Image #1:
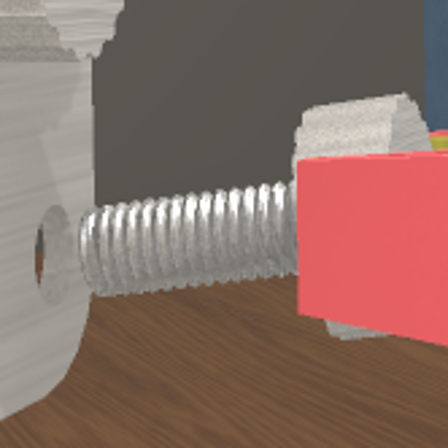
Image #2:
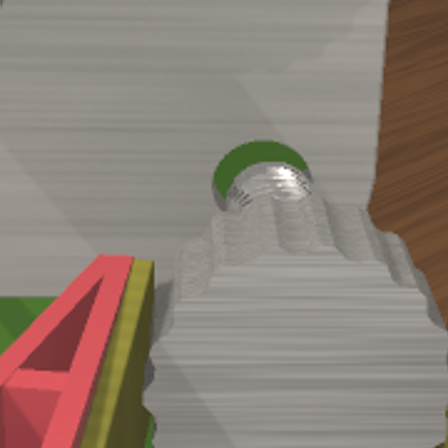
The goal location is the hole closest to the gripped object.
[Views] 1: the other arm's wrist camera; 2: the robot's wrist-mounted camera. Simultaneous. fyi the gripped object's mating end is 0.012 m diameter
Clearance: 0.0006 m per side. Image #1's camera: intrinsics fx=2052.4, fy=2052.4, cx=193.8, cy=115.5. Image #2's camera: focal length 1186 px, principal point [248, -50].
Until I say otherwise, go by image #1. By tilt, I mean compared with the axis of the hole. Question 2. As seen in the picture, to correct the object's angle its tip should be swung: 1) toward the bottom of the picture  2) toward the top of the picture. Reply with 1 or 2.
2

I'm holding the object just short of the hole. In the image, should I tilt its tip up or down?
Up

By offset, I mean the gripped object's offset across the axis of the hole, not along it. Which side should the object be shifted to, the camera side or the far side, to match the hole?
The camera side, 1 mm.

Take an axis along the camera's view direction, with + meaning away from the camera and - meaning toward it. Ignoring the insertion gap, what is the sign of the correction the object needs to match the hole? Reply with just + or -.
-

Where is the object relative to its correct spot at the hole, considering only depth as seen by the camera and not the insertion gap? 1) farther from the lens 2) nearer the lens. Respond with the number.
1
